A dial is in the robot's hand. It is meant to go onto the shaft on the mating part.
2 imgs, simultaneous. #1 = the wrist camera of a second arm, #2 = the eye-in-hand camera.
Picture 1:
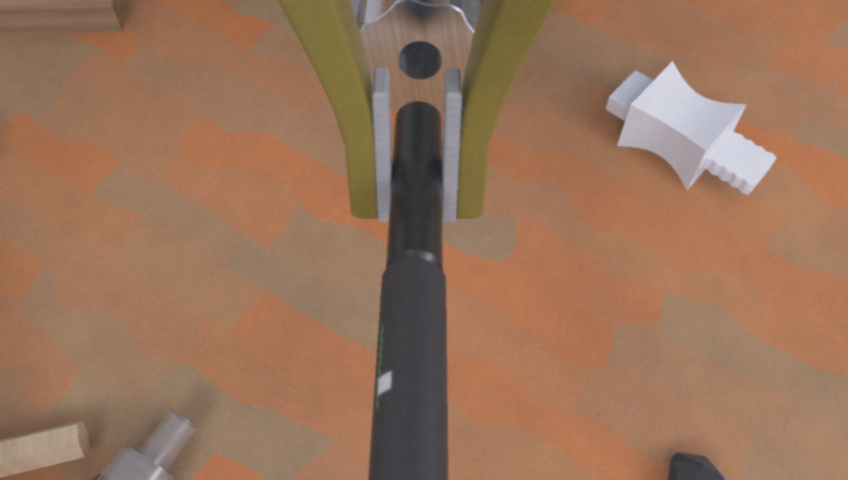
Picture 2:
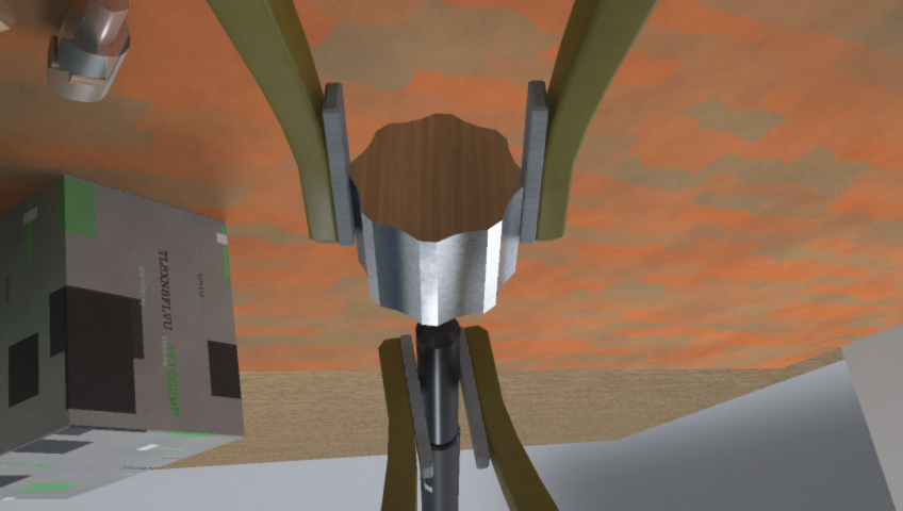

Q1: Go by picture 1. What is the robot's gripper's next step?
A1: It's lined up and straight, so guide it straight on.
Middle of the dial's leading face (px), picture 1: (420, 60)
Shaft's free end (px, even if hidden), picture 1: (418, 116)
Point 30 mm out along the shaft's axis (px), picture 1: (420, 36)
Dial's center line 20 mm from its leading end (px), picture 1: (421, 13)
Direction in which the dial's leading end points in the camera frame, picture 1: [-0.02, 0.67, -0.74]
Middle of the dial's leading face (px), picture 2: (437, 261)
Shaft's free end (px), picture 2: (437, 325)
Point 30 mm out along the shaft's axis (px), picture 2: (436, 225)
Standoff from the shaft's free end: 20.1 mm
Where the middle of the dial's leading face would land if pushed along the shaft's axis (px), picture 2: (437, 325)
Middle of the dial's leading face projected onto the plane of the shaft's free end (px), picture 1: (418, 116)

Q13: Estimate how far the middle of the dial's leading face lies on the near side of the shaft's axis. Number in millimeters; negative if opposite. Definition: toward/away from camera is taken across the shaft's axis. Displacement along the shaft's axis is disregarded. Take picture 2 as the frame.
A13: -0.1
